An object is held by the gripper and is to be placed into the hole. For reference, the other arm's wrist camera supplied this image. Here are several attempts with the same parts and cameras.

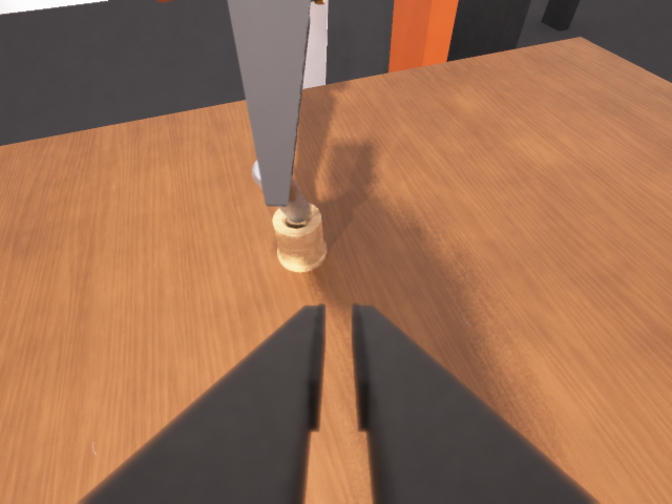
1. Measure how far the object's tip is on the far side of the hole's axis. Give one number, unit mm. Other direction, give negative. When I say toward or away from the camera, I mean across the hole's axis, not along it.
1

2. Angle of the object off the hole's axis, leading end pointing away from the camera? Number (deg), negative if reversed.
29
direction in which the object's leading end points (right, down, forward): [0.09, 0.17, 0.98]
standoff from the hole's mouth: 4 mm

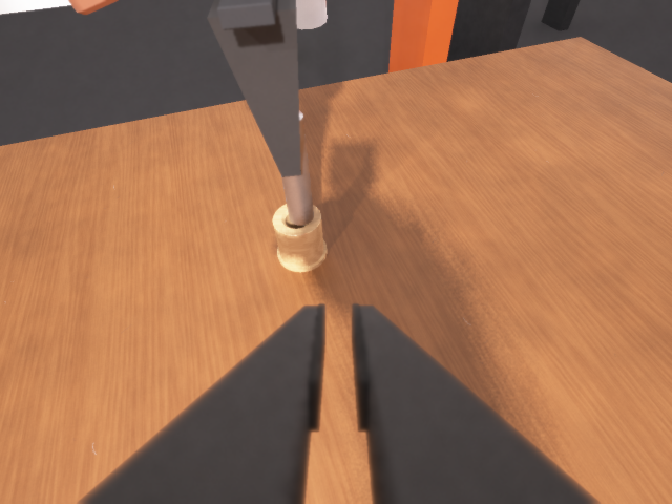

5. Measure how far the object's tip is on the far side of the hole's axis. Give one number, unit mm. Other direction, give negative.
-5

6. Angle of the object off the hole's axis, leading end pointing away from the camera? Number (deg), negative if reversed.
-2
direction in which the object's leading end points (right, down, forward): [0.03, 0.67, 0.74]
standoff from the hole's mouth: 3 mm

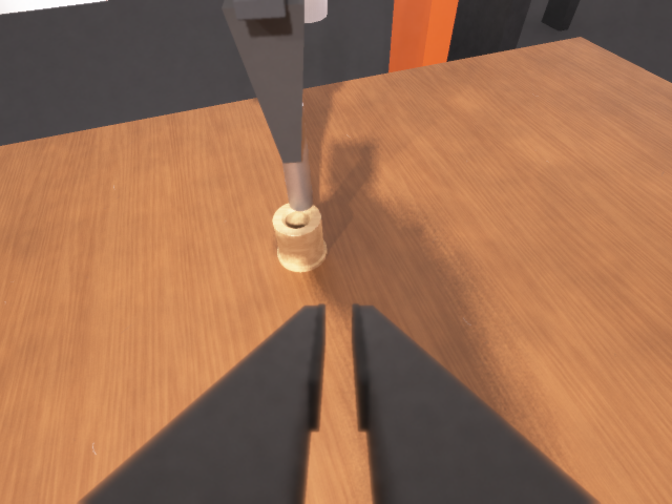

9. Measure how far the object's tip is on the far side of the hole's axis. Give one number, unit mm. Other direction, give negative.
9

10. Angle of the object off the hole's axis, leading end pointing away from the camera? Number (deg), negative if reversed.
-3
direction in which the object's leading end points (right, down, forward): [0.03, 0.67, 0.74]
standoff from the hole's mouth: 2 mm

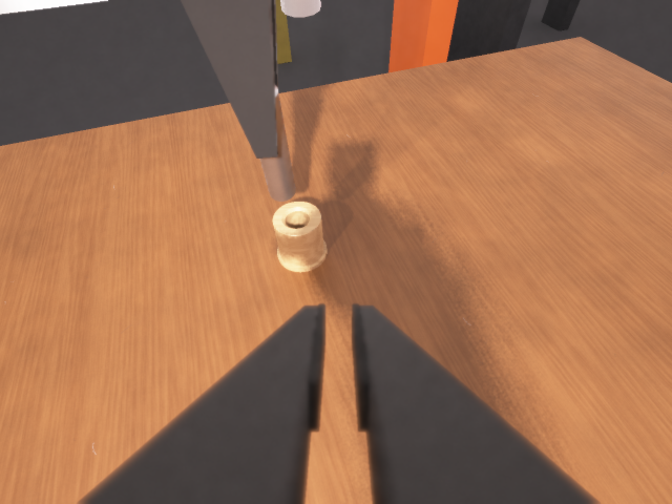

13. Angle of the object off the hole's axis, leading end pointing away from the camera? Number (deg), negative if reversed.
9
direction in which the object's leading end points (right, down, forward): [0.02, 0.51, 0.86]
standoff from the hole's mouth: 21 mm

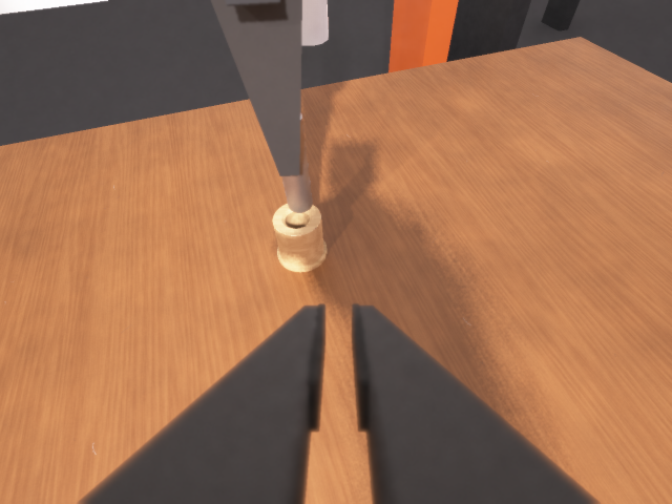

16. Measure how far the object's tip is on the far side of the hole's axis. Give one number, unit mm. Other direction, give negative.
4

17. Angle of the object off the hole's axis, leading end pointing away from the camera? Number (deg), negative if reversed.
9
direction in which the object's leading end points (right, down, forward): [0.02, 0.51, 0.86]
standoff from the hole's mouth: 7 mm

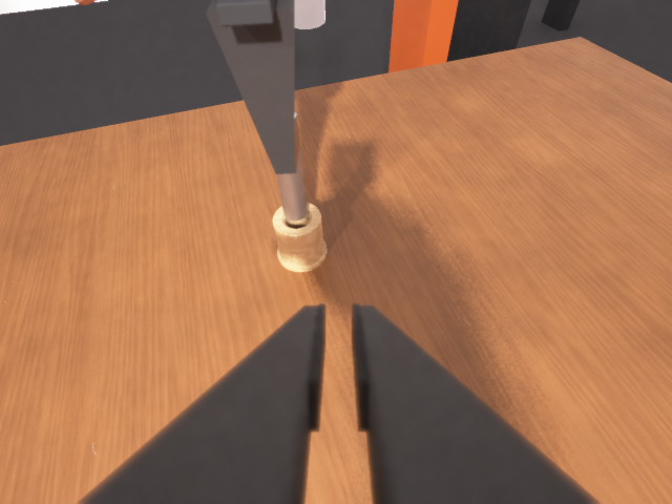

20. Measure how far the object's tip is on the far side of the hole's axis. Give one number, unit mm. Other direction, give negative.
0

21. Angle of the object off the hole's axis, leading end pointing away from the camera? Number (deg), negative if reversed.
0
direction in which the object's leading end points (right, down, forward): [0.02, 0.64, 0.77]
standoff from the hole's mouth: 3 mm

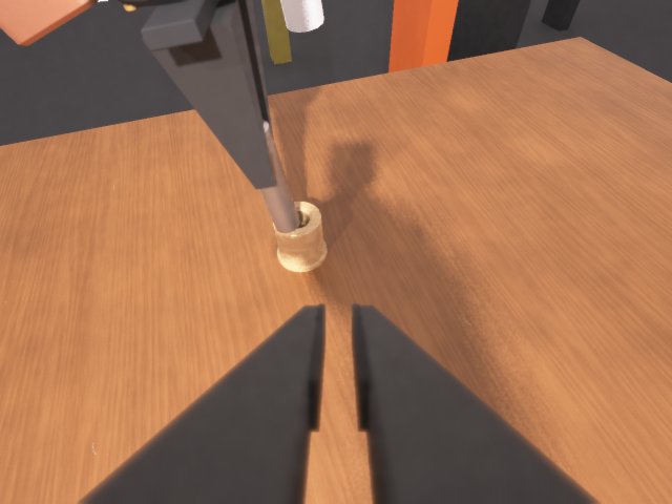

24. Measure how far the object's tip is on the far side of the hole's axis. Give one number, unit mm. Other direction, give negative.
-9
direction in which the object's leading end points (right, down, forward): [0.14, 0.63, 0.77]
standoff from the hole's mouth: 2 mm

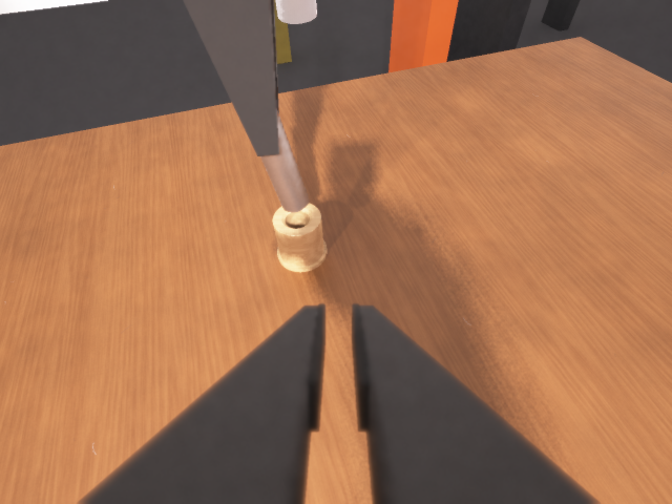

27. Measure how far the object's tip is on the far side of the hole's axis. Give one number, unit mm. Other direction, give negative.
-15

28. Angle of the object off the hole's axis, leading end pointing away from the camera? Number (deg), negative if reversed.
-4
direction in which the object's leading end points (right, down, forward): [0.21, 0.65, 0.73]
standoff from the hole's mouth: 25 mm
